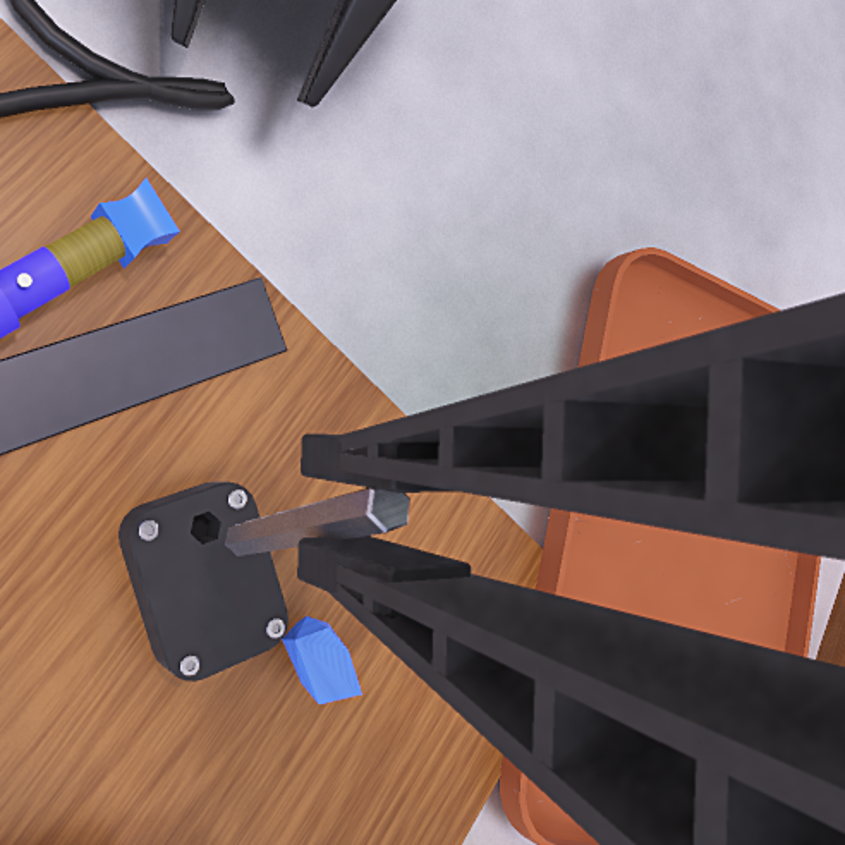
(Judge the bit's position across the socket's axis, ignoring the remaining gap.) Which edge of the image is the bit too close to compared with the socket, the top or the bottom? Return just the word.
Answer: bottom
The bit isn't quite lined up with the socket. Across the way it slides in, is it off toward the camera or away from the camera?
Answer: away
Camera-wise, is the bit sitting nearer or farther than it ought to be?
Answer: farther
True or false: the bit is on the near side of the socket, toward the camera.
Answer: False
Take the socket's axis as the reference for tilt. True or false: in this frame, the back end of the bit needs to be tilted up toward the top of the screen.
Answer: False
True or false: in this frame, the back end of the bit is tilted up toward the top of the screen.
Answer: True
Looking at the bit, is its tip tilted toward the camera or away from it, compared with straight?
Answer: away
